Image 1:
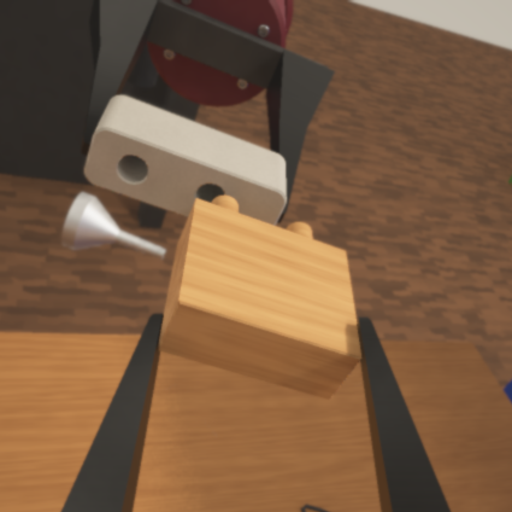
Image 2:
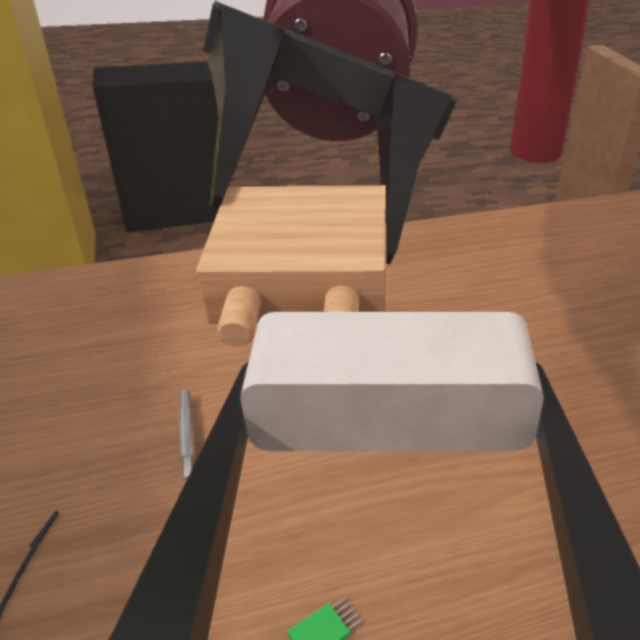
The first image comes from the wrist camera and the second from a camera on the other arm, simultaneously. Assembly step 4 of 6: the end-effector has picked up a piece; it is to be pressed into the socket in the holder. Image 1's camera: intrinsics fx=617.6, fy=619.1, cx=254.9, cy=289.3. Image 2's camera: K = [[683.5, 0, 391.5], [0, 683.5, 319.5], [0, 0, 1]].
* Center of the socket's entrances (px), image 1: [172, 183]
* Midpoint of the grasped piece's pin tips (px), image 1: [262, 219]
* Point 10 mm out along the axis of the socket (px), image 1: [167, 203]
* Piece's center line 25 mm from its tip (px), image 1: [261, 276]
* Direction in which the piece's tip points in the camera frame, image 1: [0.02, -0.65, 0.76]
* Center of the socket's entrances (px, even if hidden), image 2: [411, 345]
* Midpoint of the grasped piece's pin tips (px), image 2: [286, 334]
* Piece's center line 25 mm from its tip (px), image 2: [298, 267]
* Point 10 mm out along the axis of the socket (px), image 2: [410, 315]
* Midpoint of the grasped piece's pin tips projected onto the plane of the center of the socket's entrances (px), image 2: [285, 343]
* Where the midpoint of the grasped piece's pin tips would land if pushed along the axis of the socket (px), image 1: [262, 214]
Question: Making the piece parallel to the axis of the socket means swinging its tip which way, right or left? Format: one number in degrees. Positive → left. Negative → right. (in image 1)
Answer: 0
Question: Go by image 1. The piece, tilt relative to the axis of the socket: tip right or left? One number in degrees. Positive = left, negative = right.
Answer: 0
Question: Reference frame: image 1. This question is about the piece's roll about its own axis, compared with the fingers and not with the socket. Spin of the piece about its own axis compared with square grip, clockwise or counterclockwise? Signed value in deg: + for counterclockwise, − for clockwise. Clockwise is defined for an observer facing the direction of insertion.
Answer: -22
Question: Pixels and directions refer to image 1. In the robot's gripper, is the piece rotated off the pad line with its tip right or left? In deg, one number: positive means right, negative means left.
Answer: 0
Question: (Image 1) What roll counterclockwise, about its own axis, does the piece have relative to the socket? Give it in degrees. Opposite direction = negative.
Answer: 0
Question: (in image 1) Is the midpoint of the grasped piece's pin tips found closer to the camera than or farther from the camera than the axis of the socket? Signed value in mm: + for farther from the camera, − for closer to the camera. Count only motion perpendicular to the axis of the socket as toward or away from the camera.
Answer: 5.7
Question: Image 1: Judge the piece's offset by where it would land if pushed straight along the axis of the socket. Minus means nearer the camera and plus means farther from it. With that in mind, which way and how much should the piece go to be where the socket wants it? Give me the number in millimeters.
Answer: -5.7 mm
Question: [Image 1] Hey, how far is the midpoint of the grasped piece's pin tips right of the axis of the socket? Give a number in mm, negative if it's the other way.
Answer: 25.7
